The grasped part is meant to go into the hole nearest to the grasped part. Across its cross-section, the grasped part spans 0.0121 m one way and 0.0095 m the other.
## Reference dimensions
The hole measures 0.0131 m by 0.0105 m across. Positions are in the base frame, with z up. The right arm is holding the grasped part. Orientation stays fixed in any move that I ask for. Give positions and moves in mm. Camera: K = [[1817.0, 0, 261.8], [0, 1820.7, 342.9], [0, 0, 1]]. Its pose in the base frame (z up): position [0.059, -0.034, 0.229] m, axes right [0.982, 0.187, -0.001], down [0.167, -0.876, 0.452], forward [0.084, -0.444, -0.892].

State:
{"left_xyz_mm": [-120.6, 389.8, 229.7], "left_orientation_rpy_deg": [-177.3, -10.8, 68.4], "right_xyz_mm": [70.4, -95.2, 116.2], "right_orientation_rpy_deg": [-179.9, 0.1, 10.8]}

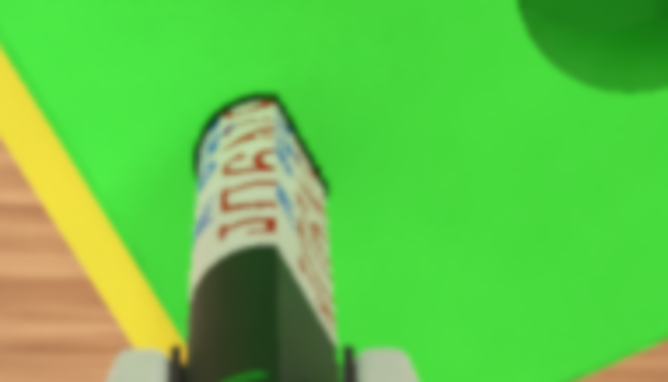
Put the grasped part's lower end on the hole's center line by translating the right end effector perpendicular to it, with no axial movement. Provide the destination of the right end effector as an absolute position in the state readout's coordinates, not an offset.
[70.4, -95.1, 116.2]
